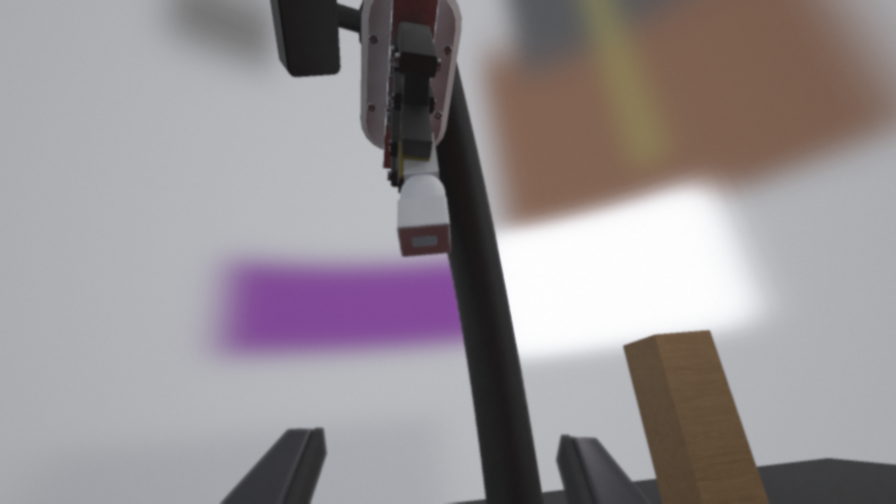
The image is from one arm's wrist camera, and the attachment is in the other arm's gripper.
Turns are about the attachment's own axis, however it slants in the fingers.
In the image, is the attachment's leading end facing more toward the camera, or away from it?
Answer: toward
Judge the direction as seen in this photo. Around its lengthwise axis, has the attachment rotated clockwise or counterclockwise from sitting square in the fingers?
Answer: counterclockwise
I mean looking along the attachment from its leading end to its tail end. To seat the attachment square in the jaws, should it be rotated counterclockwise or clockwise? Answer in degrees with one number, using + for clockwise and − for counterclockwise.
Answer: 12.0
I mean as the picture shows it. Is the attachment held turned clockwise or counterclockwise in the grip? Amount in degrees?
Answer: 12.0° counterclockwise
